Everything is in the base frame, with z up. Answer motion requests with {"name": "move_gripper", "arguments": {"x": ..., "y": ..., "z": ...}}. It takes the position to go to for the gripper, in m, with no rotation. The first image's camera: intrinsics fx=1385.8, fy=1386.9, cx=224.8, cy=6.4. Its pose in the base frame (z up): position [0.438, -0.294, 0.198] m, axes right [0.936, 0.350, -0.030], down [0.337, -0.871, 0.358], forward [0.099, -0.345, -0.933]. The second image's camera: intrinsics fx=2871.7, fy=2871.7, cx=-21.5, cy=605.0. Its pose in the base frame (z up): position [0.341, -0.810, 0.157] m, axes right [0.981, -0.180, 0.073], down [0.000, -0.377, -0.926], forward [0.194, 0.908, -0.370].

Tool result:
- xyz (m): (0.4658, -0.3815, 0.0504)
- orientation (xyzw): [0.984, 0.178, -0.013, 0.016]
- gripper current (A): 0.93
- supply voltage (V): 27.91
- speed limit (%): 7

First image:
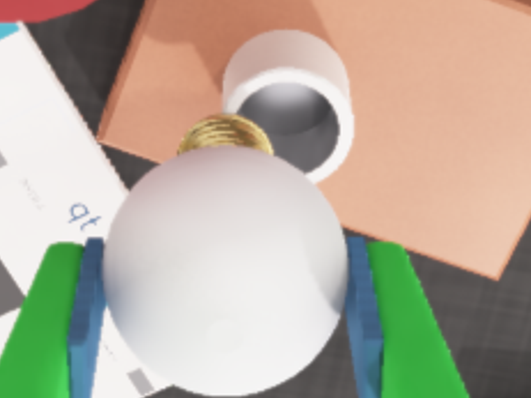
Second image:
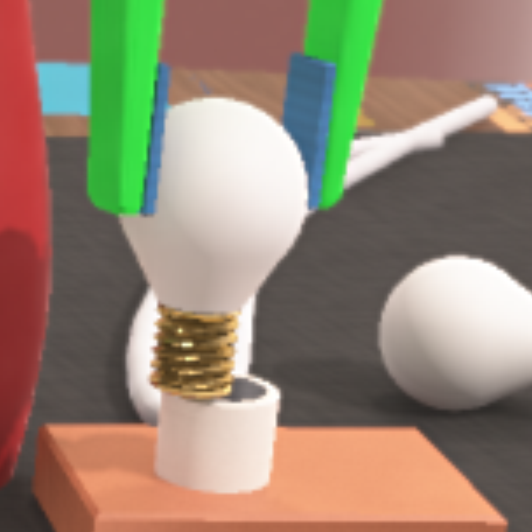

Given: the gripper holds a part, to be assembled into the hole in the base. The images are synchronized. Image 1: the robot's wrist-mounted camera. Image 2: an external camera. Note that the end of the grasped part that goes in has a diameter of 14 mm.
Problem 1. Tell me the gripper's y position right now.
-0.3815
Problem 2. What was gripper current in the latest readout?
0.93 A
